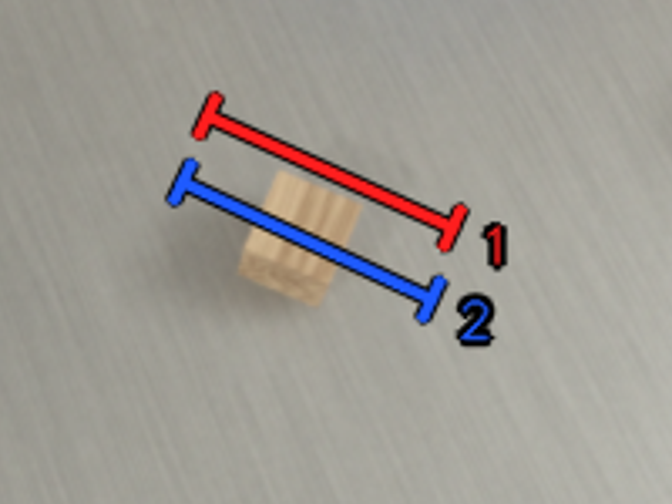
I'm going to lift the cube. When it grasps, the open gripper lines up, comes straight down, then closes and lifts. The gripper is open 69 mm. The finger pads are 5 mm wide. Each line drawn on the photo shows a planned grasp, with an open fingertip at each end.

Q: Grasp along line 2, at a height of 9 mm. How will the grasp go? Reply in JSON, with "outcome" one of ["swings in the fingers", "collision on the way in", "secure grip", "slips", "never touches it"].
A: {"outcome": "secure grip"}
